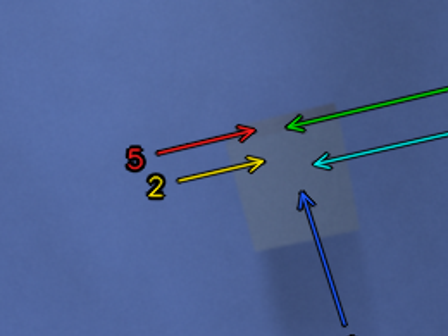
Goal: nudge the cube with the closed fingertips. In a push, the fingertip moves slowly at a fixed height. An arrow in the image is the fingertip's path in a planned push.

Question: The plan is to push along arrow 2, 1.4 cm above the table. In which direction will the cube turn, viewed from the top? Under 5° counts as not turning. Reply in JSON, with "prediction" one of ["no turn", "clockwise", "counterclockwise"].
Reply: {"prediction": "clockwise"}

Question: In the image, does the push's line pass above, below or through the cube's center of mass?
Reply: Above it

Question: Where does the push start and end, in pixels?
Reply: From (178, 180) to (262, 161)
